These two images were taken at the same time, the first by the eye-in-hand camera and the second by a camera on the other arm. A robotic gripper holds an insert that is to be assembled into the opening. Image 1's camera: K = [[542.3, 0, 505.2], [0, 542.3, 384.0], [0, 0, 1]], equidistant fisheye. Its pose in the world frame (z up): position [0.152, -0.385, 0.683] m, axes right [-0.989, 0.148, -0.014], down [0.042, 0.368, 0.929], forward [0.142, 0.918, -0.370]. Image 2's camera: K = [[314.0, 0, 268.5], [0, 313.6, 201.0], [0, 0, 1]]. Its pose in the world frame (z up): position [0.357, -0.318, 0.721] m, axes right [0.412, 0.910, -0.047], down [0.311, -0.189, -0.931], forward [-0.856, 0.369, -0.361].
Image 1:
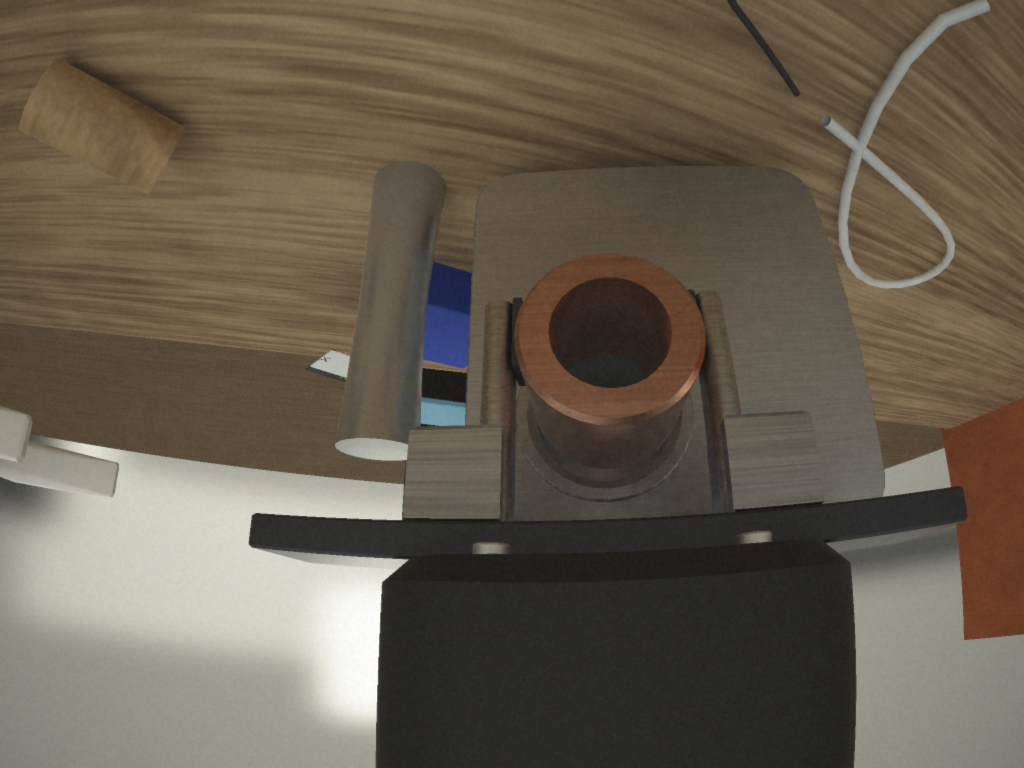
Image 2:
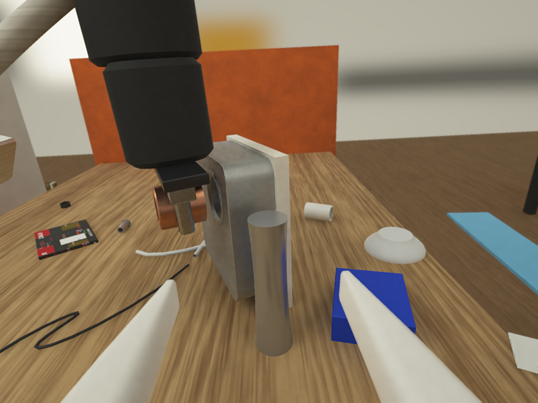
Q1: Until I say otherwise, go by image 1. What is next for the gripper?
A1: It's lined up and straight, so push it straight in.
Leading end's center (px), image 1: [606, 397]
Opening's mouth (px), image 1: [604, 411]
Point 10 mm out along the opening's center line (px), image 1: [605, 395]
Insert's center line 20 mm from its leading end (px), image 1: [608, 357]
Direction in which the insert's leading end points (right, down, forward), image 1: [0.15, 0.36, 0.92]
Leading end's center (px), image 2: [201, 200]
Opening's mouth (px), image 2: [213, 197]
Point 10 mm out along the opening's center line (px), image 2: [199, 200]
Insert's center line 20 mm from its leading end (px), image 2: [172, 205]
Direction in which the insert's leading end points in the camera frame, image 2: [0.91, -0.19, 0.37]
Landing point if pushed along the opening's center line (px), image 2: [213, 197]
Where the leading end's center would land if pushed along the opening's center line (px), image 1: [605, 411]
